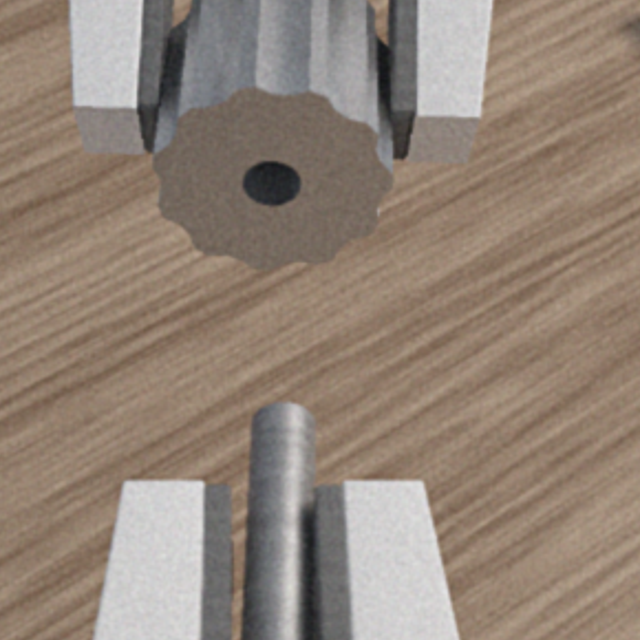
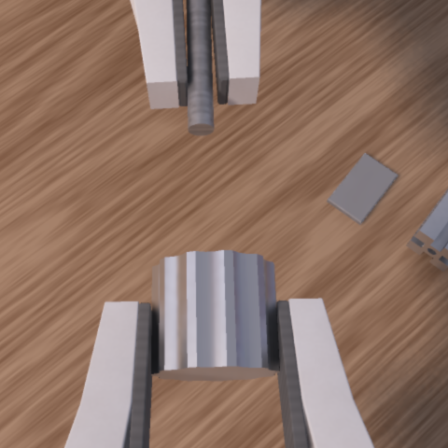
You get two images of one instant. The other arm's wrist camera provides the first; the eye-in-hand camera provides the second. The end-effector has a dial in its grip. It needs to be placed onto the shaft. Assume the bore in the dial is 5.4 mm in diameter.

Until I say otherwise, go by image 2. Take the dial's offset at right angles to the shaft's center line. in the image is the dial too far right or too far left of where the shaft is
too far right
